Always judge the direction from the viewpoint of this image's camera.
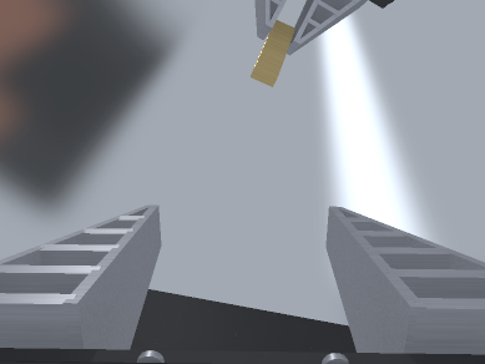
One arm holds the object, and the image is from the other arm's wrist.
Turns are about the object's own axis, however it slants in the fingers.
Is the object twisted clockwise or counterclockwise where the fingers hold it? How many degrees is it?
Counterclockwise, 6 deg
